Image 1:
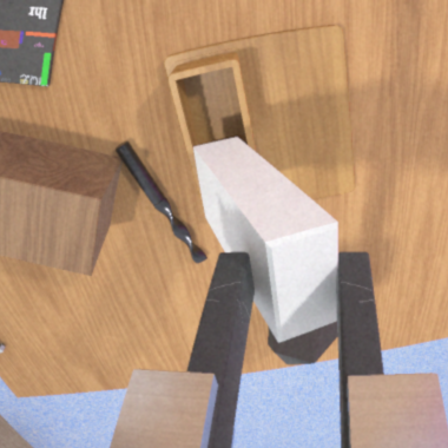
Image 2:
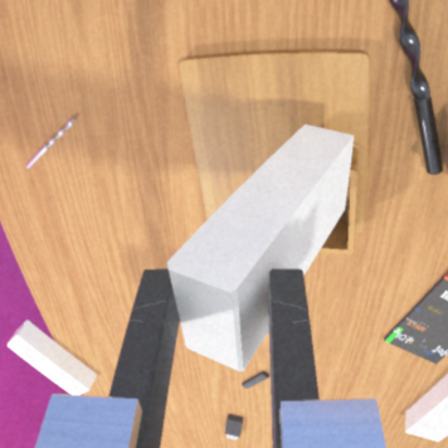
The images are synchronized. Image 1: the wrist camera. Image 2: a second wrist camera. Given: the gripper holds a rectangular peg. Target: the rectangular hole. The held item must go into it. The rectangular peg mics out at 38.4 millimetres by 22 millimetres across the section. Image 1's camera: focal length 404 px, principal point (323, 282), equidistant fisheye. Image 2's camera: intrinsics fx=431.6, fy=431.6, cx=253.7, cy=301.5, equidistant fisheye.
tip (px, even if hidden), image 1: (220, 177)
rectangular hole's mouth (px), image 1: (213, 115)
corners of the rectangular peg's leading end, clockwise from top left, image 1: (195, 148), (234, 139), (242, 204), (207, 213)
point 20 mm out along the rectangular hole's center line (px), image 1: (211, 127)
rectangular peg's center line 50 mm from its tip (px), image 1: (252, 218)
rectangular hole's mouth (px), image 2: (322, 213)
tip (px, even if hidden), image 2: (326, 166)
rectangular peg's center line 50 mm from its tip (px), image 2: (279, 227)
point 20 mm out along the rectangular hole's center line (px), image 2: (318, 236)
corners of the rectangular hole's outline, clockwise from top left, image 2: (293, 174), (350, 176), (347, 250), (296, 246)
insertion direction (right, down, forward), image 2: [0.21, -0.69, 0.69]
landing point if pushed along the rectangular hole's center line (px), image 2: (327, 159)
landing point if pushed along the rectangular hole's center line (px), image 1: (220, 171)
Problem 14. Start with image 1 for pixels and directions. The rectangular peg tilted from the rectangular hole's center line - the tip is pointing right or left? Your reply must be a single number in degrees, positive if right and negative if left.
-15
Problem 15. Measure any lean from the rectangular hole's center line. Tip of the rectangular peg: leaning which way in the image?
Left
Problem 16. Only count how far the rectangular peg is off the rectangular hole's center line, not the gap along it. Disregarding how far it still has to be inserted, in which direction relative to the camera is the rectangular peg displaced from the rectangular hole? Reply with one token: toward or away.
away
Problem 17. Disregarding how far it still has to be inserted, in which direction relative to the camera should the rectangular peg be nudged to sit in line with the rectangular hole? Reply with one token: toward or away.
toward
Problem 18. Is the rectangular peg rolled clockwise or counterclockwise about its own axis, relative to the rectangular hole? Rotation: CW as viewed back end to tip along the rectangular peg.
clockwise
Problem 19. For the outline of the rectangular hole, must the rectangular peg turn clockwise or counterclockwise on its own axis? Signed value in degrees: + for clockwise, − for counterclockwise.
-6
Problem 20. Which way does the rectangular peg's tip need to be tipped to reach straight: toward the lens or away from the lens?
Toward the lens, by 6°.
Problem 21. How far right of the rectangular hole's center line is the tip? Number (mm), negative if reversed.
5.2
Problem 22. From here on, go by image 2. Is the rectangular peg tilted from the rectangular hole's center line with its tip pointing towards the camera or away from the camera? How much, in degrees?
towards, 4°
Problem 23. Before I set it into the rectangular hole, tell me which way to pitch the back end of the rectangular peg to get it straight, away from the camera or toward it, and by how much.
Toward the camera by 4°
